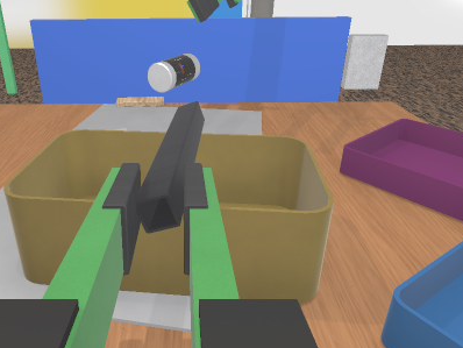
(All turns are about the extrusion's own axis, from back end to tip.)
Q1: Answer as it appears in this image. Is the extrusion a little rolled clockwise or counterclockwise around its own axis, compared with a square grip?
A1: Counterclockwise
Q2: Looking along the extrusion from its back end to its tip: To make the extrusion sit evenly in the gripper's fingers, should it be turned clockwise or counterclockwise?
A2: Clockwise
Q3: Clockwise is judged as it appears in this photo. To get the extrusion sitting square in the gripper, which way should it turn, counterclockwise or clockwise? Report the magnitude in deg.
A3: 20 degrees clockwise
